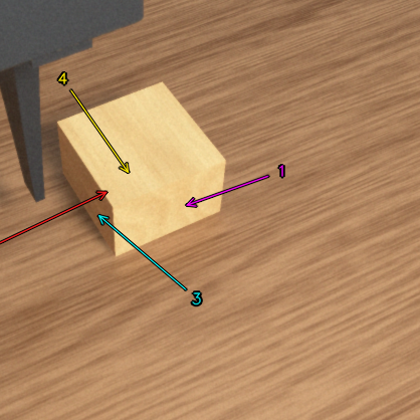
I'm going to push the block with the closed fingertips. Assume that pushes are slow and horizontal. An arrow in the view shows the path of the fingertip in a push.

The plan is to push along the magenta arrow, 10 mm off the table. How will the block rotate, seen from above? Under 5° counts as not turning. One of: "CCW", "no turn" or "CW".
CW
